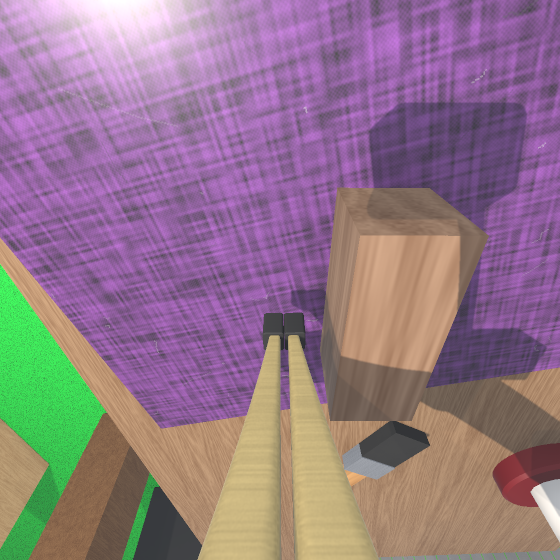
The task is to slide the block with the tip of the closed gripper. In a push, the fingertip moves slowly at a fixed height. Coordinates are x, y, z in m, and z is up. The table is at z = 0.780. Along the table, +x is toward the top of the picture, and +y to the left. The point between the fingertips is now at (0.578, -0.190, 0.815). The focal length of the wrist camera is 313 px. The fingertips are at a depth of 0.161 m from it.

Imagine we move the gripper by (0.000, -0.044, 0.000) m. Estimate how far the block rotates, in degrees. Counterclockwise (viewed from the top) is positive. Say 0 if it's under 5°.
0
